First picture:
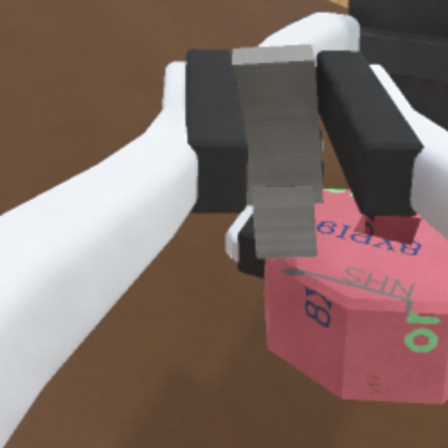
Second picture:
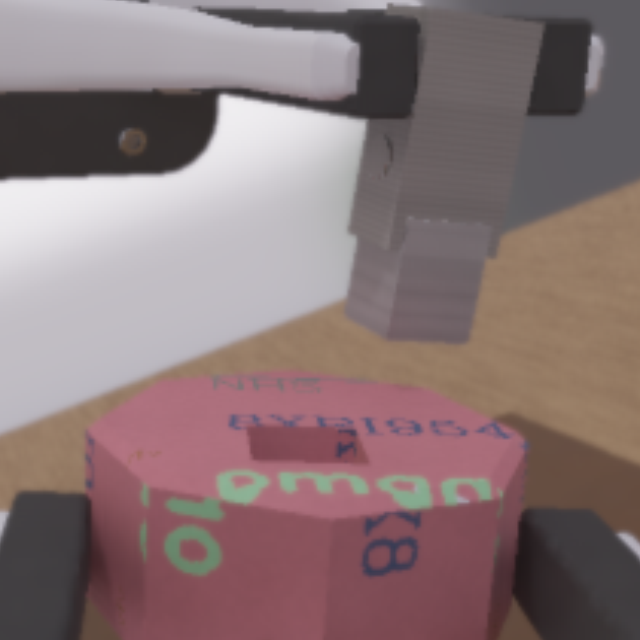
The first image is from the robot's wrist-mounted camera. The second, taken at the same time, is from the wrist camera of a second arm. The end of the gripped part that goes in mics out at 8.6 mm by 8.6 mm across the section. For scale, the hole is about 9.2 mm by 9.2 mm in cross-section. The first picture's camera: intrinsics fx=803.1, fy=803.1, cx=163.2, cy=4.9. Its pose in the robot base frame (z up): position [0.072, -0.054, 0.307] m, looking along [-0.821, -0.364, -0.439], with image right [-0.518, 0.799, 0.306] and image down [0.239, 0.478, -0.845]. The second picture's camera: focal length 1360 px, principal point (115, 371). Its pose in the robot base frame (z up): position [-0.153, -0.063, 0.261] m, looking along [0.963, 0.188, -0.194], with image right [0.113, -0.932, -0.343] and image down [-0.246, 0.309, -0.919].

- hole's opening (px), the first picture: (388, 224)
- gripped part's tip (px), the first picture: (286, 242)
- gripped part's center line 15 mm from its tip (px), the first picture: (279, 148)
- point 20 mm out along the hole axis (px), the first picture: (397, 111)
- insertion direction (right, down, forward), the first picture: [0.00, 0.97, 0.26]
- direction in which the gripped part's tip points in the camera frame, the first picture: [0.10, 0.97, 0.22]
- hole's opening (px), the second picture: (305, 443)
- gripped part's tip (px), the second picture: (404, 330)
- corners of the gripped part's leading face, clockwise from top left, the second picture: (345, 317), (420, 322), (465, 344), (387, 340)
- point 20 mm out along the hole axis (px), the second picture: (320, 196)
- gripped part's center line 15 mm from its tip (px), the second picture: (434, 172)
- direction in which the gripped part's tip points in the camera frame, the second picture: [-0.13, 0.96, 0.26]
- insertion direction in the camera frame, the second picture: [-0.02, 0.96, 0.27]
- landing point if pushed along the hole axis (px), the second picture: (400, 379)
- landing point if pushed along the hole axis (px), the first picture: (285, 271)
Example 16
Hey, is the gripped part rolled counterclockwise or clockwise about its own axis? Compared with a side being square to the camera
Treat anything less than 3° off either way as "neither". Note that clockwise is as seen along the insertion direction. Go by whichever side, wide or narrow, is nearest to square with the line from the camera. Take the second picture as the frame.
counterclockwise
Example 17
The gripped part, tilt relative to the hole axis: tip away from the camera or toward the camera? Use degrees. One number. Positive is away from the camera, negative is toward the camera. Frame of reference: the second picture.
-2
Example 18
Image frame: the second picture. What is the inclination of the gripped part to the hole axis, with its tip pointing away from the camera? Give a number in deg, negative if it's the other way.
-2
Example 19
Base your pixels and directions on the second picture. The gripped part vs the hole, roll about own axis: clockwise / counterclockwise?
counterclockwise
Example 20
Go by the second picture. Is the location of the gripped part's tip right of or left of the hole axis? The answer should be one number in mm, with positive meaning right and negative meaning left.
7.7
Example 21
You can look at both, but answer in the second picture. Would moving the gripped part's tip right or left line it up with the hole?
left
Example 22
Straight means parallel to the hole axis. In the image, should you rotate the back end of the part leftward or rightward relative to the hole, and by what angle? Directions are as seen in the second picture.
Leftward, 6°
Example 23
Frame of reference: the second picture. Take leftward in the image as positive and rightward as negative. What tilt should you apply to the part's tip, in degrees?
-6°
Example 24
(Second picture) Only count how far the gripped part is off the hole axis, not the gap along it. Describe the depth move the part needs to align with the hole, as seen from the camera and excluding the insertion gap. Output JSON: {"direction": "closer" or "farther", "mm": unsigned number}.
{"direction": "closer", "mm": 21.7}
